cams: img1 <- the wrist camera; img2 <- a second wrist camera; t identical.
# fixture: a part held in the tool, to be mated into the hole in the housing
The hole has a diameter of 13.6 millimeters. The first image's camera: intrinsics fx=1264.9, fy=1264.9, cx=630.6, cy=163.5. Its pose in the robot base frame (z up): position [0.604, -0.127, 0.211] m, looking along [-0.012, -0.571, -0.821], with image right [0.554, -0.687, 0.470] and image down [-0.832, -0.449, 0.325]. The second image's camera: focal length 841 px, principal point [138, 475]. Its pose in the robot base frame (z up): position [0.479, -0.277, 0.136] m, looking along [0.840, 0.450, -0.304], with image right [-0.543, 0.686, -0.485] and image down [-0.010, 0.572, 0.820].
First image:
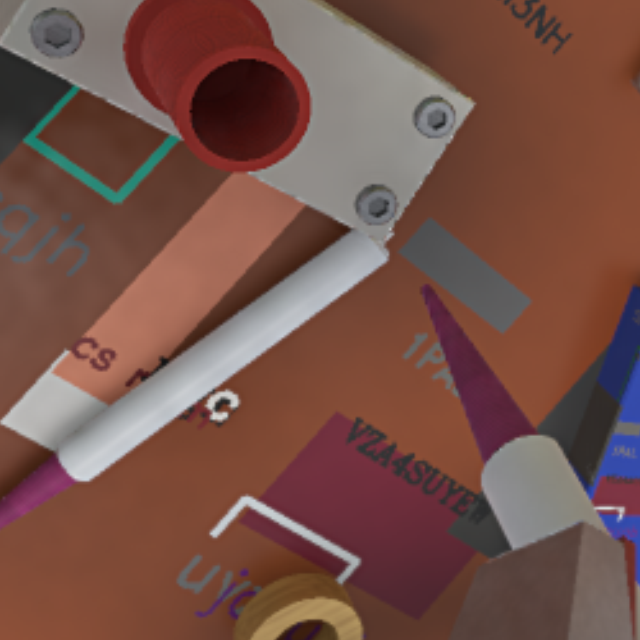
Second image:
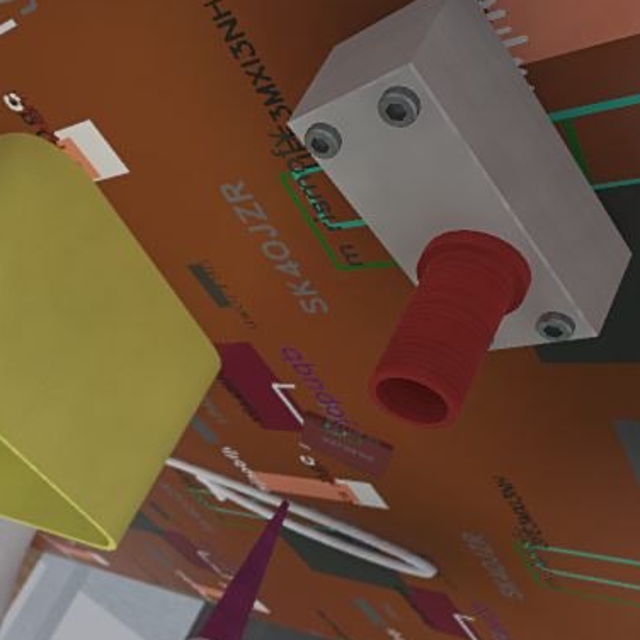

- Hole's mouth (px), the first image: [245, 110]
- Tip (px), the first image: [425, 288]
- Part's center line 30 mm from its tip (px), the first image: [526, 477]
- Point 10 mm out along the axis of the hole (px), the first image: [263, 134]
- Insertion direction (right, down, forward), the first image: [-0.47, -0.32, 0.82]
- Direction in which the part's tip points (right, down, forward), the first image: [-0.44, -0.53, 0.73]
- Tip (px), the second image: [285, 503]
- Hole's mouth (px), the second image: [411, 401]
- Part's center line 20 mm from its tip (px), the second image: [235, 606]
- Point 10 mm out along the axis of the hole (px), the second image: [389, 445]
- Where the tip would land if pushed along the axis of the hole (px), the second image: [371, 339]
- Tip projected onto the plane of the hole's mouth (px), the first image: [342, 187]
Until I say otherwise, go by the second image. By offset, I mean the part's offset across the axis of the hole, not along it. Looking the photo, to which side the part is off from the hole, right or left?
Left
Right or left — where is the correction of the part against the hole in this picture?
Right
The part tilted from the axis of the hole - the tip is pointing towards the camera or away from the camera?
Away
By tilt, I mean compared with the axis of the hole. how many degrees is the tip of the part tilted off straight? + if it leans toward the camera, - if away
-12.9°
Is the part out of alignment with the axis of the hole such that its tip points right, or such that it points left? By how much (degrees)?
Left, 1.7°
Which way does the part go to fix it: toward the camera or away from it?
Away from the camera, 13 mm.
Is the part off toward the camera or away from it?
toward
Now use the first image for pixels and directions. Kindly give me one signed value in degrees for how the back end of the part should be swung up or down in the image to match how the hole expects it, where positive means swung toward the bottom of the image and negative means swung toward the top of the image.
-12.9°
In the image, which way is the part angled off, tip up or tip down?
Tip up
